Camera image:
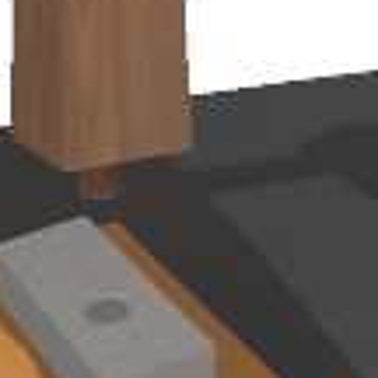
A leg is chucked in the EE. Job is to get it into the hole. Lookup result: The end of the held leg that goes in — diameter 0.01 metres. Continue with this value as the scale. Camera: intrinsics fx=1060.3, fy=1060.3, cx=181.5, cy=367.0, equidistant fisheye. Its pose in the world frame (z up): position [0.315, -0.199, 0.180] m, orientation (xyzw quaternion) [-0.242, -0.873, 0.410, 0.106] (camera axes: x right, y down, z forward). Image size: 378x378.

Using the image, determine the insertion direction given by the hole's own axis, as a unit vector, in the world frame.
[0.00, 0.00, -1.00]
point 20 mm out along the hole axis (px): (101, 237)
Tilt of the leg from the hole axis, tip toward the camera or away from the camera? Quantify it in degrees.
9.5 deg toward
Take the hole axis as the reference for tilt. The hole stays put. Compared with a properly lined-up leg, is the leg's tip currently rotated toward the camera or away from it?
The tip is rotated 9.5° toward the camera.
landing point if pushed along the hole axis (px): (106, 283)
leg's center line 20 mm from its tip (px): (98, 107)
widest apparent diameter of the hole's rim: 44 px
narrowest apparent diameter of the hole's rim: 26 px
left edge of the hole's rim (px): (83, 310)
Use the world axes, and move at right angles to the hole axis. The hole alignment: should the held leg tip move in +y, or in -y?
+y
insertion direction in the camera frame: [0.01, 0.77, 0.64]
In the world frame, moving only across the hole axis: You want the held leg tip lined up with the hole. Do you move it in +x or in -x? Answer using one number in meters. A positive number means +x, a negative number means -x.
+0.0048
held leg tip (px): (100, 191)
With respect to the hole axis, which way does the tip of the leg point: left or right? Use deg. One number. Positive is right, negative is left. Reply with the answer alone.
-2.3
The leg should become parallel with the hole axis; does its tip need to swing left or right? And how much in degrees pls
2.3 deg right
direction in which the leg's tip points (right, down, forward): [-0.01, 0.86, 0.50]
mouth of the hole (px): (106, 308)
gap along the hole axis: 0.0260 m
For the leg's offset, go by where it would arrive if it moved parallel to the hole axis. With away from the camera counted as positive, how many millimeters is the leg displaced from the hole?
10.1 mm
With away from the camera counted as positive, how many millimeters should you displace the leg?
-10.1 mm
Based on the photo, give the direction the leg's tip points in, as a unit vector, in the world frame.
[0.11, 0.13, -0.99]
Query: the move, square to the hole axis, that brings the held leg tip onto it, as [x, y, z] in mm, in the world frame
[4.8, 8.9, 0.0]
